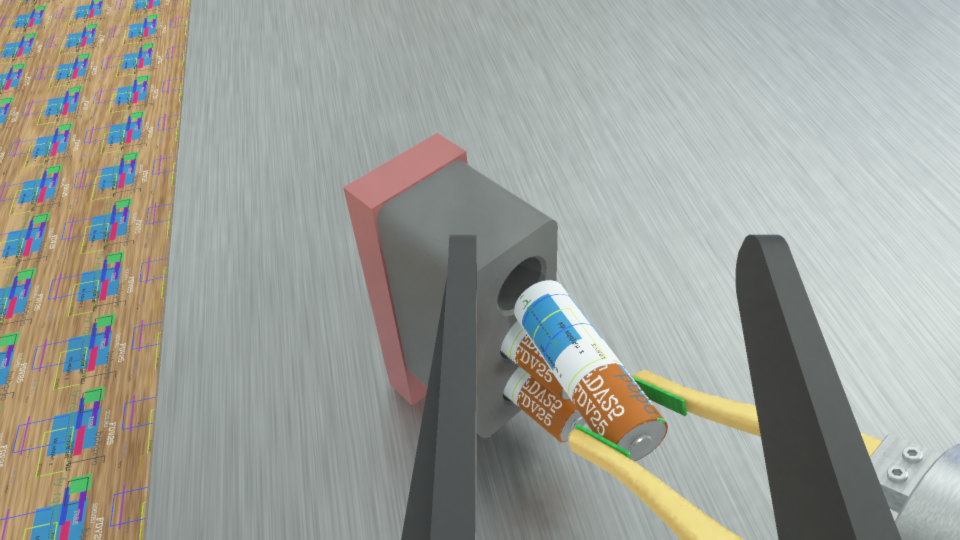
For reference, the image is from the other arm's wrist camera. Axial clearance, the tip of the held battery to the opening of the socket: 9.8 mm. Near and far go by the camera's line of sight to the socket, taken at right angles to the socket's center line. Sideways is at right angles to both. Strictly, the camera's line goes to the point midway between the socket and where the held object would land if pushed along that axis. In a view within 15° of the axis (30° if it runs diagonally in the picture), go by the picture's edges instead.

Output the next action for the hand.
Swing the held battery's tail end 14° up in the image and 14° farther from the camera, pivoting on its tip. Move the held battery 0.0011 m up in the image. Then guide it straight in.
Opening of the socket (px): [522, 286]
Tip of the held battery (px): [538, 301]
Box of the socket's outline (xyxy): [500, 259, 543, 312]
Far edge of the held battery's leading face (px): [552, 313]
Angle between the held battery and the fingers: 24°
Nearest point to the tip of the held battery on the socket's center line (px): [540, 299]
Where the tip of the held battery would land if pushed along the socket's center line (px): [520, 288]
